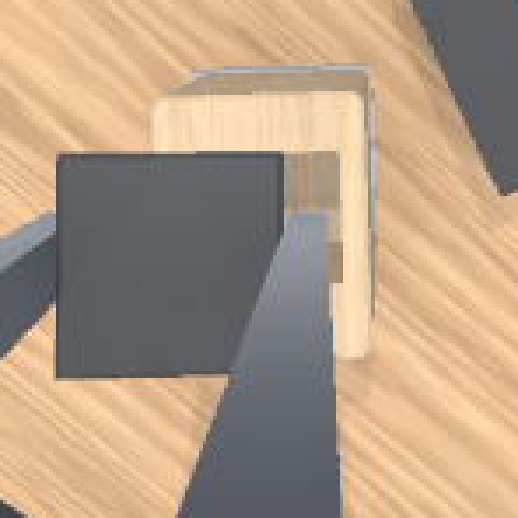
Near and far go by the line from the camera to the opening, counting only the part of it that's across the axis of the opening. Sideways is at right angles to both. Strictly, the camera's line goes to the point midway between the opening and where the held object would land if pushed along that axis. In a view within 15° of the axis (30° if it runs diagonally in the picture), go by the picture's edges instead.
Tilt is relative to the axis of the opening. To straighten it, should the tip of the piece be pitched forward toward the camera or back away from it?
The tip should be pitched forward toward the camera.
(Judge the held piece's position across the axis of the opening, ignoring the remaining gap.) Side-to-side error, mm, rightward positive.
-13.0 mm
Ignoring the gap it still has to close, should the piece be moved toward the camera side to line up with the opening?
No
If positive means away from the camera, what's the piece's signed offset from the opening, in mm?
-3.4 mm
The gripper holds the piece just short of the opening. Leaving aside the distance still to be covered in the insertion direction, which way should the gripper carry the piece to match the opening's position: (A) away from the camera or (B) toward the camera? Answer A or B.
A
